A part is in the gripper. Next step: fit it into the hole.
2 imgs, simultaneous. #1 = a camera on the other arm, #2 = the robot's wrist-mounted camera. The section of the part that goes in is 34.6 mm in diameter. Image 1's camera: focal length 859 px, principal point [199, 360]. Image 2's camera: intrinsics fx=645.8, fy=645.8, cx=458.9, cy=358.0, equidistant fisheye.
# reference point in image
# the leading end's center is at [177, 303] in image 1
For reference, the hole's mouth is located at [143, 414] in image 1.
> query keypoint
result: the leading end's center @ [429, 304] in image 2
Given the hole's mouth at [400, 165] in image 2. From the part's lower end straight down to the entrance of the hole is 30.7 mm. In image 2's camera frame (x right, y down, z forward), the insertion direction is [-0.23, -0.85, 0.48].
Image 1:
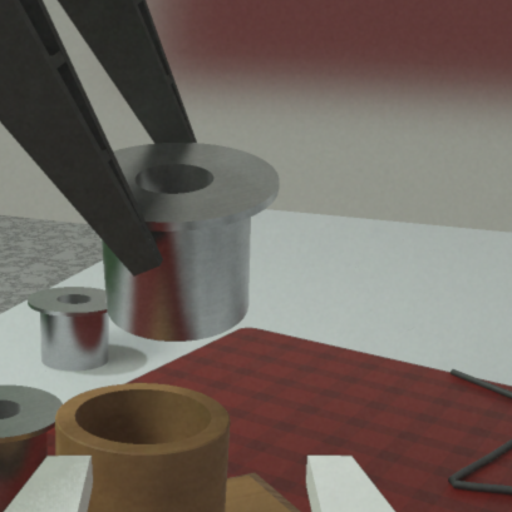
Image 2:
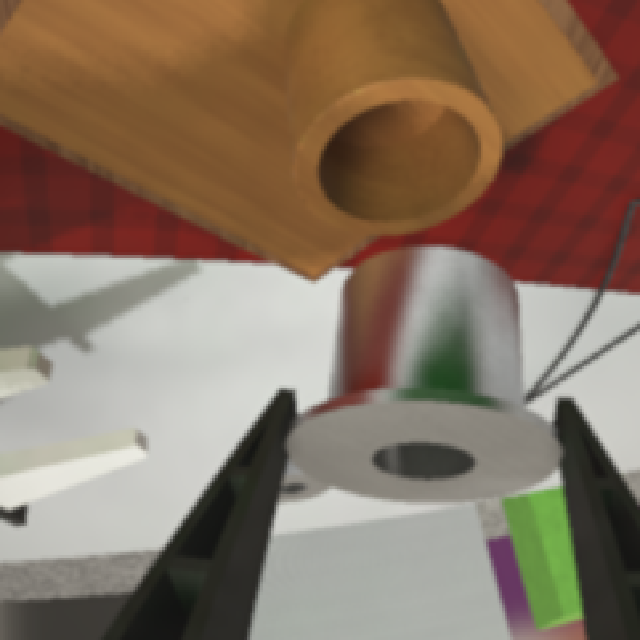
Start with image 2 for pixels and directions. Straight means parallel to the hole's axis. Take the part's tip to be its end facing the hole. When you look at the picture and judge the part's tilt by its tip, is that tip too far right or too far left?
The tip is too far right.
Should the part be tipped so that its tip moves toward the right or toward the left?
Its tip should move toward the left.
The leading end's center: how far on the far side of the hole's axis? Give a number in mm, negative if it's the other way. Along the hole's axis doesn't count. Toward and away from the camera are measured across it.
8
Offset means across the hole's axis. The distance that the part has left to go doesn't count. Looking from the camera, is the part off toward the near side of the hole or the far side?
Far side
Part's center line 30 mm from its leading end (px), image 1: [174, 188]
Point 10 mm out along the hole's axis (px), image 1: [144, 378]
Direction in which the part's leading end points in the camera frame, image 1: [0.01, 0.83, 0.56]
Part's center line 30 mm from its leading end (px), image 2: [424, 449]
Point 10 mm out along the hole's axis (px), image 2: [409, 198]
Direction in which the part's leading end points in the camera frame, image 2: [0.01, -0.86, 0.50]
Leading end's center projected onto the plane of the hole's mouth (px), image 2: [400, 192]
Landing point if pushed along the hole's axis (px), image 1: [174, 418]
